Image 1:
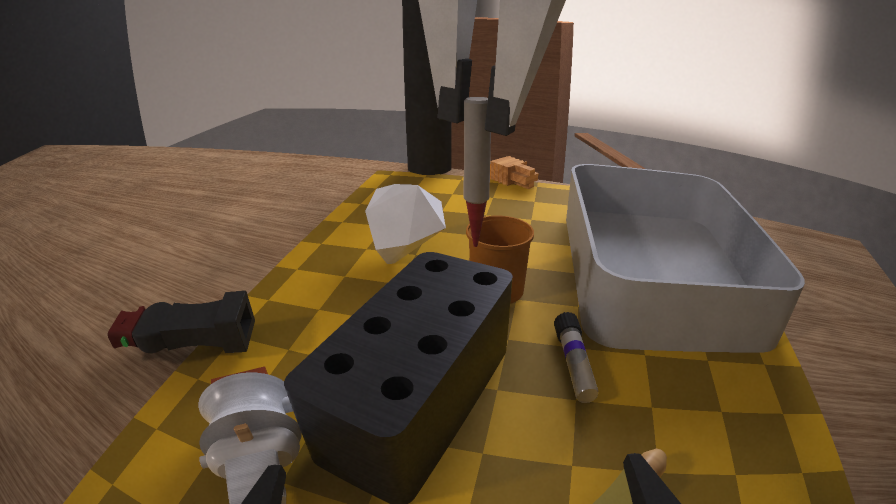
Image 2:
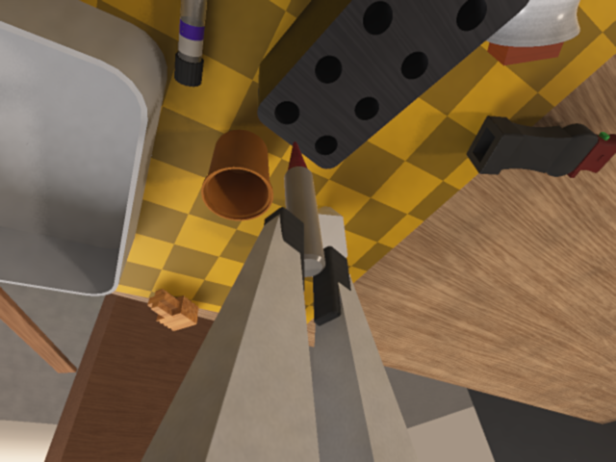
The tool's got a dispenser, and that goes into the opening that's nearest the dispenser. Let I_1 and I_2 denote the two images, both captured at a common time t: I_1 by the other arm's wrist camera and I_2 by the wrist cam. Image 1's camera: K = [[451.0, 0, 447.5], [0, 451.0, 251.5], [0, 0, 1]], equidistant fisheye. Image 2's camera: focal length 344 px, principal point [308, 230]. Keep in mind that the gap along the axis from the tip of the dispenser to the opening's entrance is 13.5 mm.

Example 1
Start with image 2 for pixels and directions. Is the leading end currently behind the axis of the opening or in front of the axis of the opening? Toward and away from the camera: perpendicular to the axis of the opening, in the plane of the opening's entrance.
behind
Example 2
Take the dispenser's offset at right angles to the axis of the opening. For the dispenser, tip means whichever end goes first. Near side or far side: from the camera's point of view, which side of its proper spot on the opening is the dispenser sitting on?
Far side
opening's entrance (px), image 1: [485, 278]
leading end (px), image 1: [475, 245]
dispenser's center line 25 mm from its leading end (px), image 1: [476, 193]
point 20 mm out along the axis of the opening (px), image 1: [486, 238]
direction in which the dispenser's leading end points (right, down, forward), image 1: [0.01, 0.87, 0.50]
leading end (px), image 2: [294, 143]
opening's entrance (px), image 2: [287, 113]
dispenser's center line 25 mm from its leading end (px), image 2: [298, 181]
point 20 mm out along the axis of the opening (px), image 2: [289, 138]
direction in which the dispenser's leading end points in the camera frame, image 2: [-0.08, -0.73, 0.68]
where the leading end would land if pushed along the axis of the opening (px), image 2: [293, 126]
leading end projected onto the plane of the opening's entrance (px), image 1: [474, 271]
